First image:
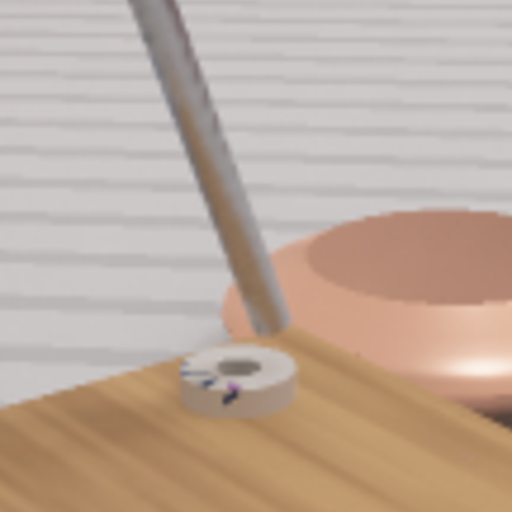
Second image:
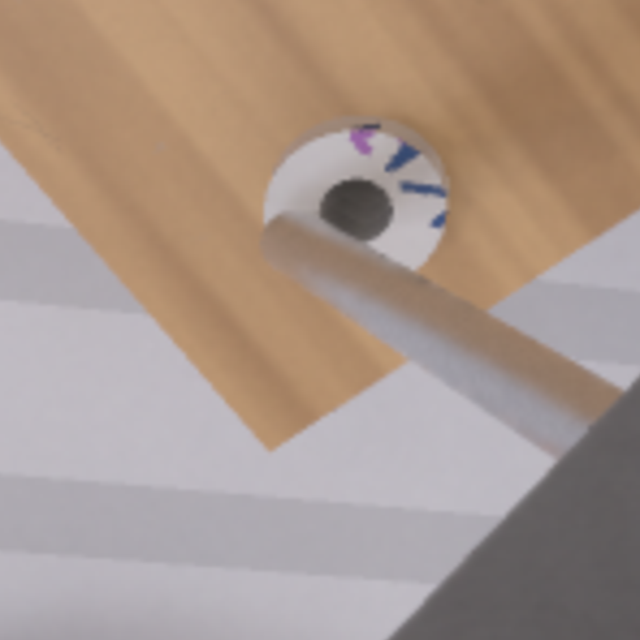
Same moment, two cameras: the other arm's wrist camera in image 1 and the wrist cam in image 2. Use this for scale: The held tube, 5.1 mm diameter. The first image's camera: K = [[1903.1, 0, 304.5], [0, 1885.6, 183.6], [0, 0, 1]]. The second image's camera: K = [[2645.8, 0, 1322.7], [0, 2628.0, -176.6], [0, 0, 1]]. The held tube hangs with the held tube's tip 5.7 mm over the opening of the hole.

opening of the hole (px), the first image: (237, 367)
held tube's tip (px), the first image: (272, 323)
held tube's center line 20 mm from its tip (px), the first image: (223, 192)
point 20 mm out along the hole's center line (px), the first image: (234, 216)
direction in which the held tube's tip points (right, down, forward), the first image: [0.28, 0.82, 0.50]
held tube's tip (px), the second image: (293, 240)
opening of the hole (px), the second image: (356, 211)
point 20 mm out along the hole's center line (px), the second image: (337, 305)
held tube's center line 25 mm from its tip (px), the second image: (364, 285)
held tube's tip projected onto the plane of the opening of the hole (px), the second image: (299, 215)
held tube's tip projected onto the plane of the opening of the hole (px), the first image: (273, 365)
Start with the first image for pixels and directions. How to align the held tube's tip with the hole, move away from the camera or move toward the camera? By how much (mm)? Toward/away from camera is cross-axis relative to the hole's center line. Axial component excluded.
toward, 0.2 mm
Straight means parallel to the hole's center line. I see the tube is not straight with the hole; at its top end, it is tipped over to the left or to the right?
It is tipped to the left.
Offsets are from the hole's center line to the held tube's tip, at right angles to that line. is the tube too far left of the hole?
no
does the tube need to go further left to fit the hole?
yes
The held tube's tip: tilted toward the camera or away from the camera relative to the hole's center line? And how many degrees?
away, 13°
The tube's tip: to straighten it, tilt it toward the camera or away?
Toward, by 13°.
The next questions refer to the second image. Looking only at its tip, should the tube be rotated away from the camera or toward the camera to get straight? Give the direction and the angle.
Toward the camera, 16°
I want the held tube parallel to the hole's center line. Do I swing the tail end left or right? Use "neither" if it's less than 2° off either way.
left
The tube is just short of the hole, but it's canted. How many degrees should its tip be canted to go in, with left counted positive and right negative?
-13°
